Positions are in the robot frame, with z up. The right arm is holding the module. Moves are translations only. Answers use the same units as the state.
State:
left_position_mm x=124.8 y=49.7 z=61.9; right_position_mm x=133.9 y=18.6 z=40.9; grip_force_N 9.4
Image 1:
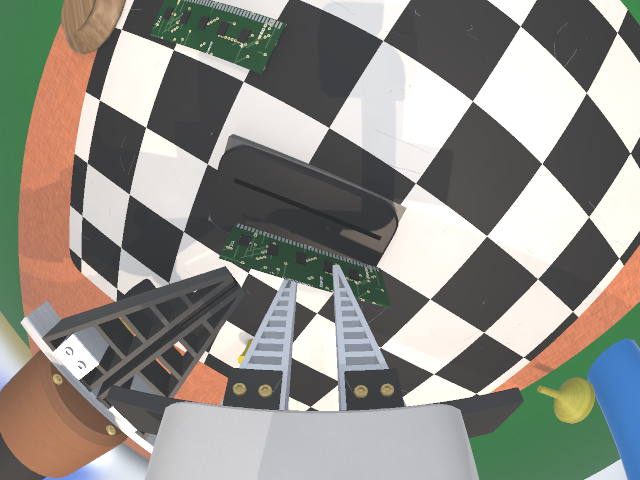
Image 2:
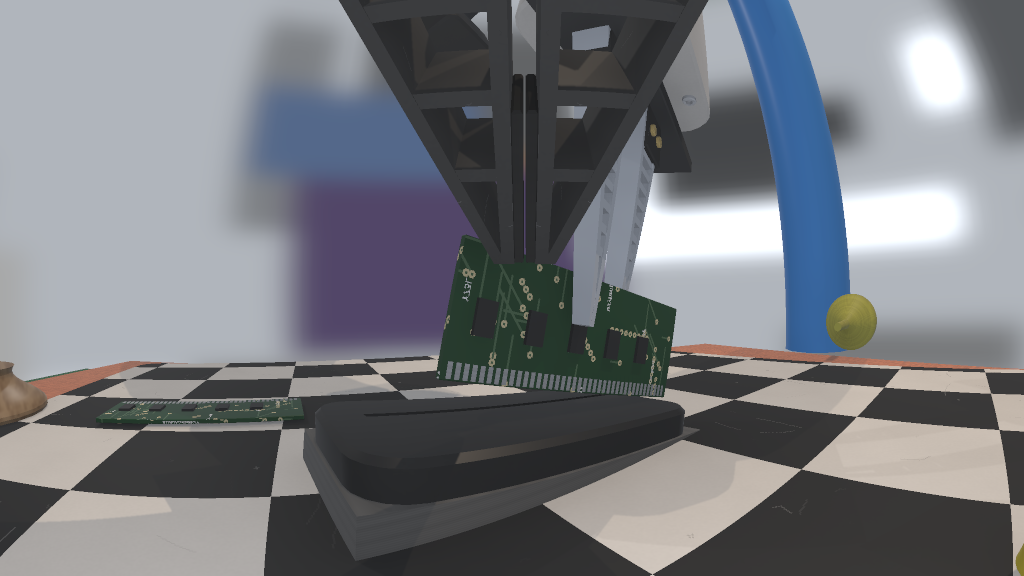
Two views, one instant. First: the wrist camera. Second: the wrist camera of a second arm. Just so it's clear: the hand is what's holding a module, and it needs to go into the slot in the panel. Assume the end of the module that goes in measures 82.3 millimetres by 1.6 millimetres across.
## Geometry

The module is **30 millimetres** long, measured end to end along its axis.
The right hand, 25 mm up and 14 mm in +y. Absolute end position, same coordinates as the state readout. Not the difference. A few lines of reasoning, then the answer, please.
Now at x=133.9 y=18.6 z=40.9
Move by x=0.0 y=14.0 z=25.0
x: 133.9 + 0.0 = 133.9
y: 18.6 + 14.0 = 32.6
z: 40.9 + 25.0 = 65.9
Answer: x=133.9 y=32.6 z=65.9
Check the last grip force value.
9.4 N
